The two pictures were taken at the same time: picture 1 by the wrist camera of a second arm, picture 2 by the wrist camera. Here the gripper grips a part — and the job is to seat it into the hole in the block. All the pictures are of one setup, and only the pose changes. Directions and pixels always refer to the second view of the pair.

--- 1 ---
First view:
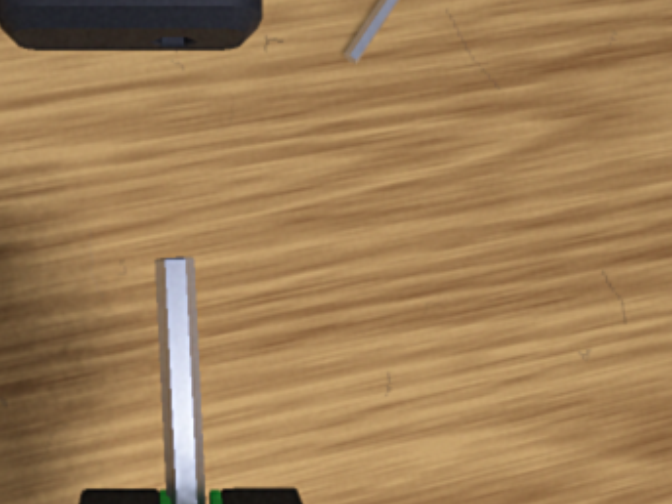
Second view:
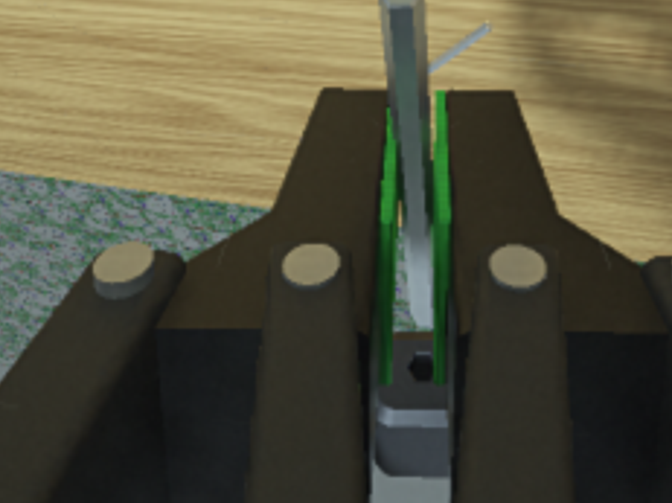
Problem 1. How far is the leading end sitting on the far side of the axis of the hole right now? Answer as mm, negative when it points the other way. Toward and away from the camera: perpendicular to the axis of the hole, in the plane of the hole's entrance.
0.0

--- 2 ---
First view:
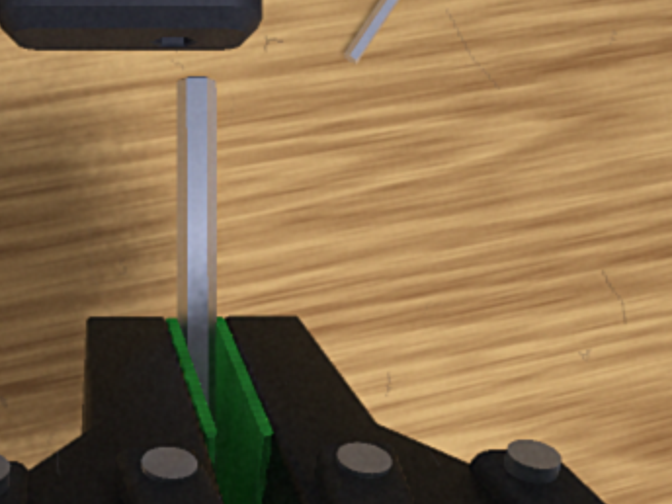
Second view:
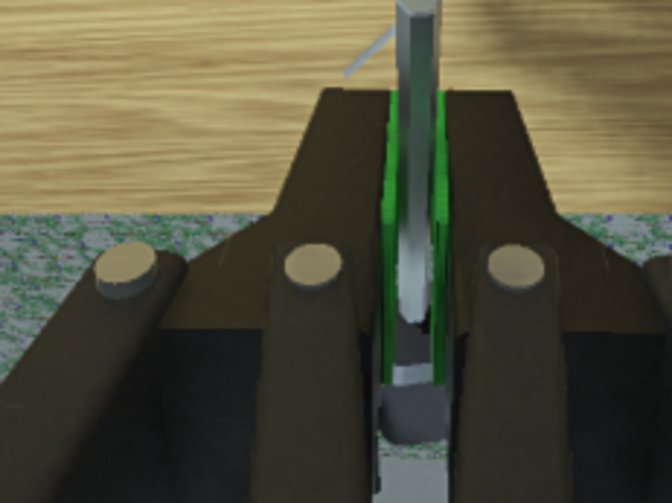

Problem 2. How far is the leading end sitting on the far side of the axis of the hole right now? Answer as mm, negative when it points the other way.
-0.3

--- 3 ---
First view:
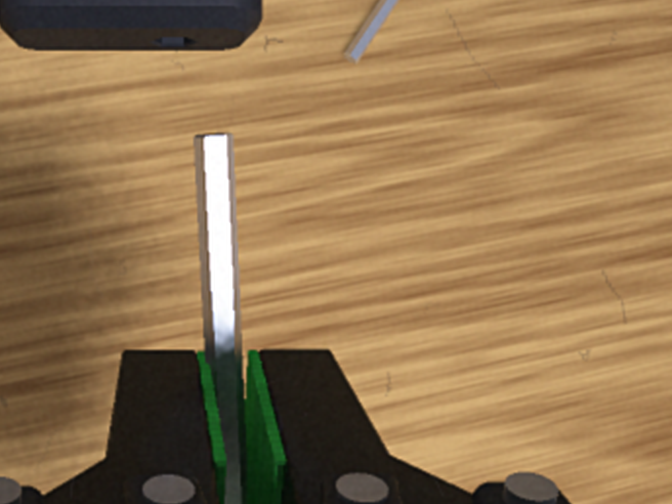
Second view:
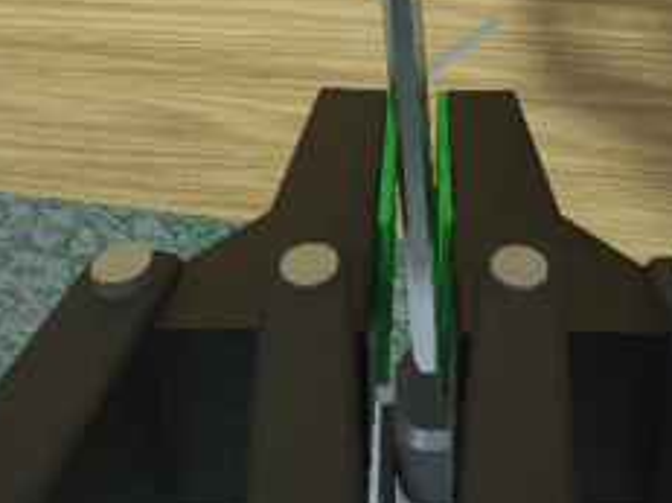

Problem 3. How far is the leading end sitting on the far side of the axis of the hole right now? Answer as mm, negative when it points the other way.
-0.8

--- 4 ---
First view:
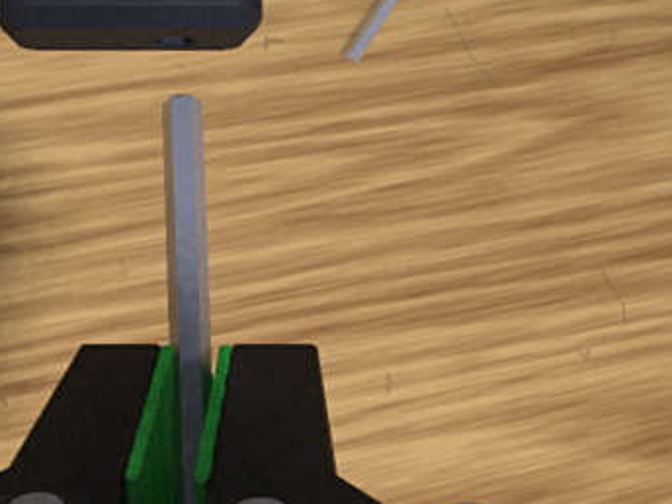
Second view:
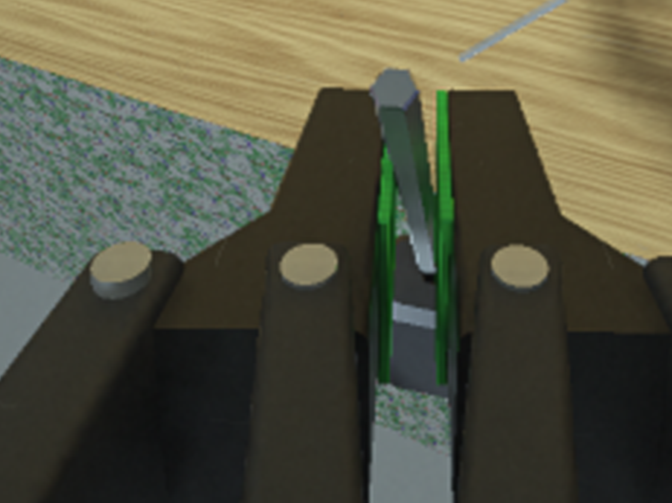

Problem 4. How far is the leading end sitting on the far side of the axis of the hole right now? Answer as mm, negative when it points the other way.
-1.0

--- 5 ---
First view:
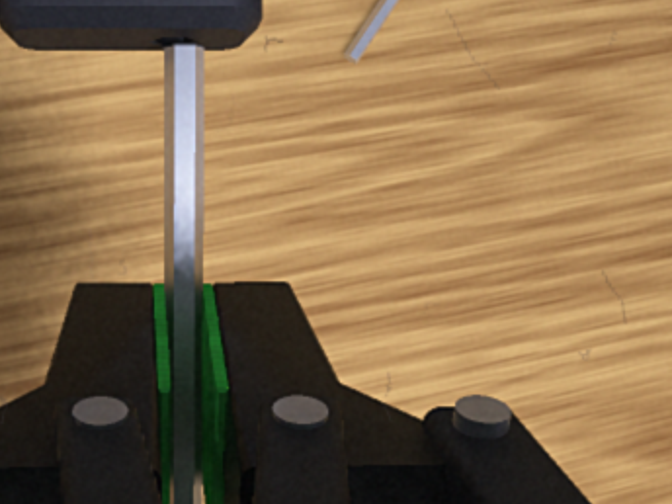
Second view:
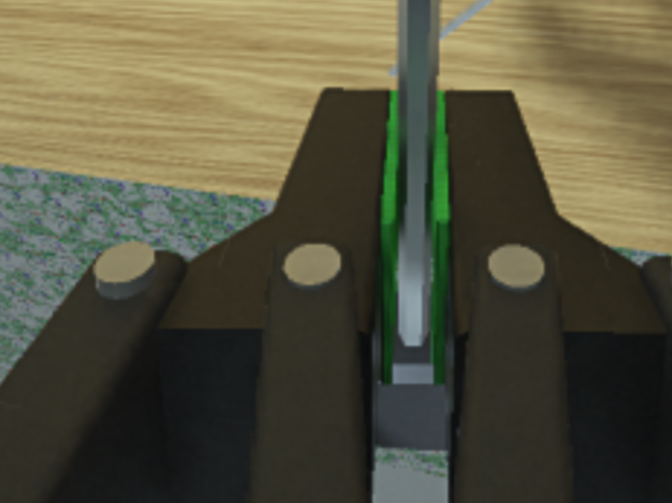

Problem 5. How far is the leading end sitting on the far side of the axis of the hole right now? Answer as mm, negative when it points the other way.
-2.3

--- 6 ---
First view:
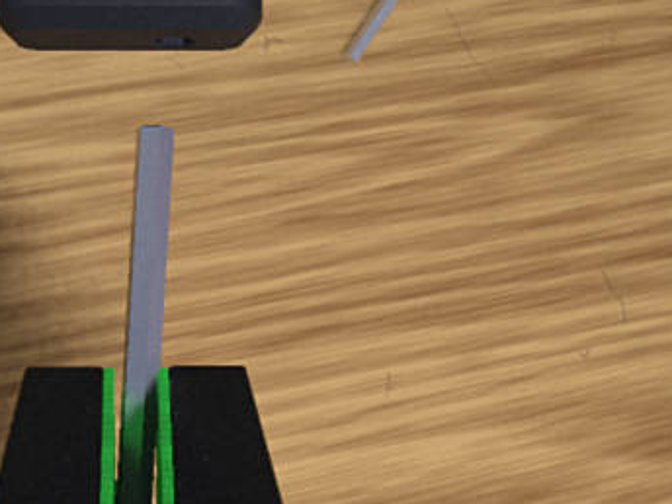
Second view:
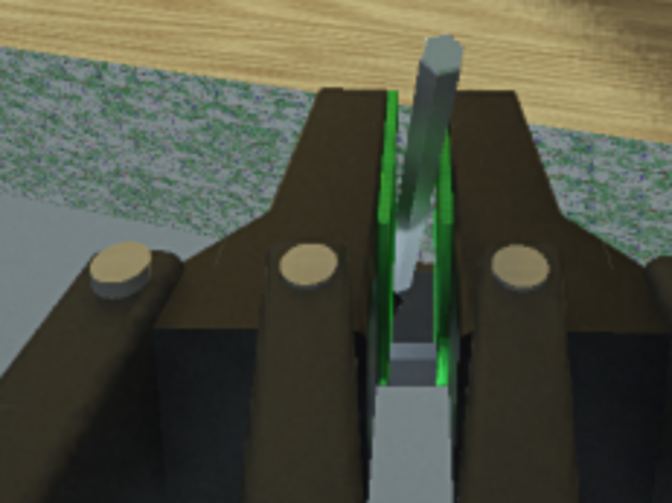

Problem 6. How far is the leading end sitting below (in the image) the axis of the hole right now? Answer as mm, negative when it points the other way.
-1.3
